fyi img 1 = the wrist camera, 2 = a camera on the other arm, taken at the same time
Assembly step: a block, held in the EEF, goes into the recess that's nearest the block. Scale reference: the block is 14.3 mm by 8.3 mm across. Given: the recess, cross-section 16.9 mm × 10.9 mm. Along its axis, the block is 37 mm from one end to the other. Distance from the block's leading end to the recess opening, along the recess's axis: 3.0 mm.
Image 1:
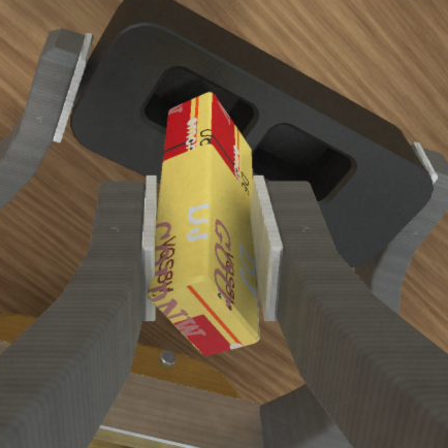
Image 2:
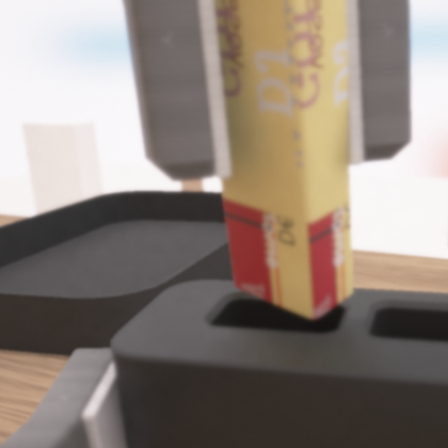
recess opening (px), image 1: (199, 114)
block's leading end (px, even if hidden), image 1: (210, 130)
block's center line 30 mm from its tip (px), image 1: (206, 275)
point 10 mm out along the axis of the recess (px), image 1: (203, 146)
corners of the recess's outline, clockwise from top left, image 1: (172, 65), (259, 112), (224, 159), (139, 117)
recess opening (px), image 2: (279, 310)
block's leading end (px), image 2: (293, 291)
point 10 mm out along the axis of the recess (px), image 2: (275, 238)
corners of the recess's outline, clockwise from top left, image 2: (231, 292), (348, 299), (334, 332), (204, 323)
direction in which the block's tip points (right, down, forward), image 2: [0.05, 0.84, 0.55]
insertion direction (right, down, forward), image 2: [0.02, 0.92, 0.40]
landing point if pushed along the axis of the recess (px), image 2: (293, 312)
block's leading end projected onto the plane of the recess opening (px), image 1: (209, 121)
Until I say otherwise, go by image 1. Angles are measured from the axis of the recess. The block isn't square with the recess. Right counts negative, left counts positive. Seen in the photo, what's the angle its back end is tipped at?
6°
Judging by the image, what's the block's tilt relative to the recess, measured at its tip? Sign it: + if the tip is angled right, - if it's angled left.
6°
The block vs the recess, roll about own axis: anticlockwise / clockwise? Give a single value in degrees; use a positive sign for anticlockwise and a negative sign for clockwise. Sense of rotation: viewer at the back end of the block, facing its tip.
-28
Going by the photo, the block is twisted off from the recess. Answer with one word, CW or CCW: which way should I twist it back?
CCW
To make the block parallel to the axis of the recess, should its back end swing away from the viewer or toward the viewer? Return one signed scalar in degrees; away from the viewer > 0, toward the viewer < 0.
-8
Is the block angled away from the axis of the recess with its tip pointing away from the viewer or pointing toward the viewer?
toward
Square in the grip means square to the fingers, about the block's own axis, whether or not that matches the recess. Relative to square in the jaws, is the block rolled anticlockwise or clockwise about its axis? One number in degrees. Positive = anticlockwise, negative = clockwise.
31
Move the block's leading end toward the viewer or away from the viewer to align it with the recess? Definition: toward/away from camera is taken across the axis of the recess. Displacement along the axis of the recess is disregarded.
toward
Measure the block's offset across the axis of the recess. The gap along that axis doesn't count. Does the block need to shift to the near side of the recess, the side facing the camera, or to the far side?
near
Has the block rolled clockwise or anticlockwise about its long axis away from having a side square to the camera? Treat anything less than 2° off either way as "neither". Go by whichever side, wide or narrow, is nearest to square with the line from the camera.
anticlockwise
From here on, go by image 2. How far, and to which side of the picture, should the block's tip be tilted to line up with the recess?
2° to the left
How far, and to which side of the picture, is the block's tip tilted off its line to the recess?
2° to the right
